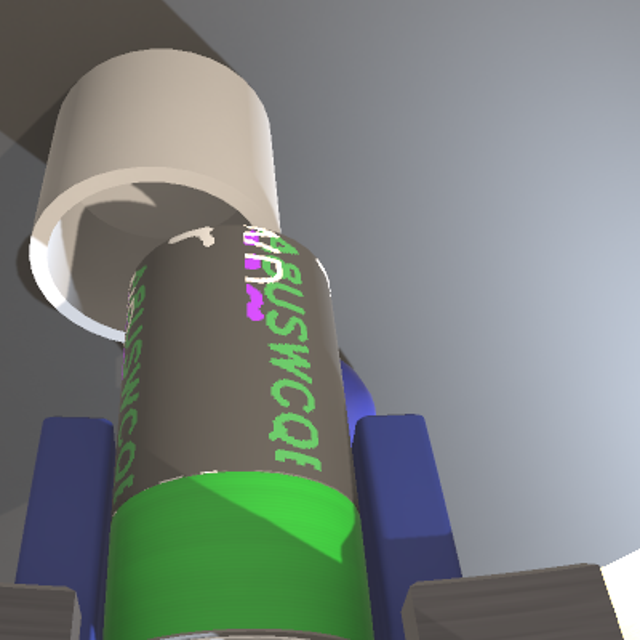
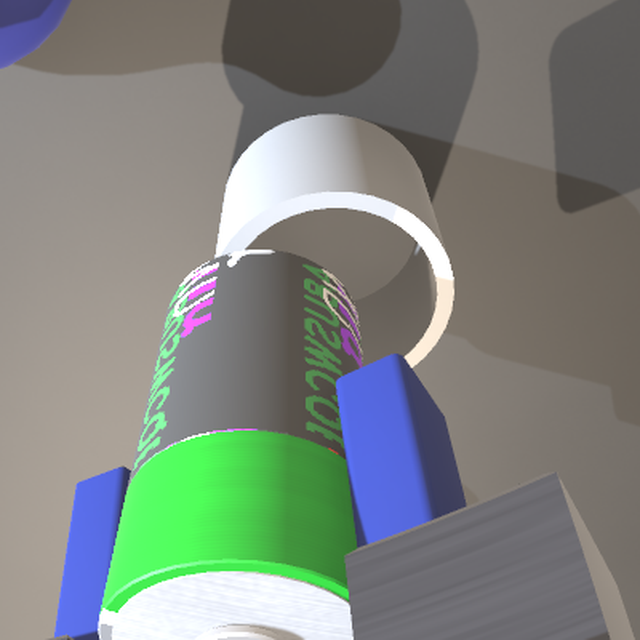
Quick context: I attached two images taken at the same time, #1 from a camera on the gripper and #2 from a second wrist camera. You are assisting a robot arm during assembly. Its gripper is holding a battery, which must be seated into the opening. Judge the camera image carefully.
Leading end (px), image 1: [229, 296]
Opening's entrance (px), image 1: [155, 266]
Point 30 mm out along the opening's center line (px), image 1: [145, 464]
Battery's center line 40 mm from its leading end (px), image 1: [237, 585]
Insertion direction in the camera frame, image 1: [0.00, -0.62, 0.78]
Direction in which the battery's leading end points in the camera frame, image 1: [0.00, -0.62, 0.78]
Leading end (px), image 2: [262, 331]
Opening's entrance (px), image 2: [332, 301]
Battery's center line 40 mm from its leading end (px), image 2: [247, 566]
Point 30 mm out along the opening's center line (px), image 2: [342, 456]
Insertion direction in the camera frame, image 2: [0.07, -0.41, 0.91]
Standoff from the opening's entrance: 3.2 mm
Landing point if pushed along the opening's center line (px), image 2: [262, 317]
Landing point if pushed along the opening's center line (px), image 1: [228, 278]

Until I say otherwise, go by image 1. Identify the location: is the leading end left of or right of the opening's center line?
Right

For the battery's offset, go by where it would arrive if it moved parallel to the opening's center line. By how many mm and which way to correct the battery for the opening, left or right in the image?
9.6 mm left

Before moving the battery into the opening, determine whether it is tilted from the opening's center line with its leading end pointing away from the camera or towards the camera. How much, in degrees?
0°

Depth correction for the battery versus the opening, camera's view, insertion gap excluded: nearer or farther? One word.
nearer

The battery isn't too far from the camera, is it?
Yes, it is.

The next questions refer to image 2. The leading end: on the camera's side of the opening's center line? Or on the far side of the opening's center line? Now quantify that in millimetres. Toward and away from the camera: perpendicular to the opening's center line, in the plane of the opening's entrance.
Far side, 2.5 mm

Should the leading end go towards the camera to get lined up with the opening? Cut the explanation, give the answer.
Yes
